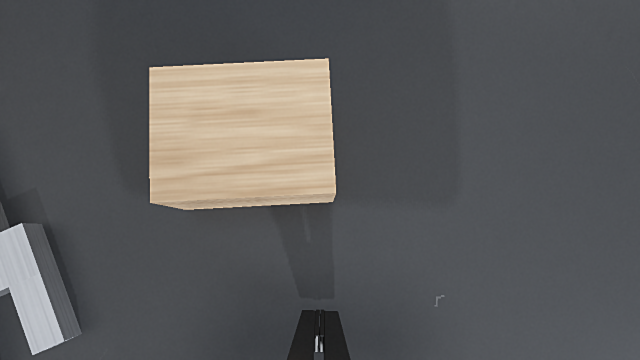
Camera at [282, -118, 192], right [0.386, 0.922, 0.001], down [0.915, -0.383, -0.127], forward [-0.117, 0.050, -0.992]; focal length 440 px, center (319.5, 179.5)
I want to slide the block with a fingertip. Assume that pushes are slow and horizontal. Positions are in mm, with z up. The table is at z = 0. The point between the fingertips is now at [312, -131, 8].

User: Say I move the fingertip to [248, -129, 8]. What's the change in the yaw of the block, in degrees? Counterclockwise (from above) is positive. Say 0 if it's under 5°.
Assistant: 0
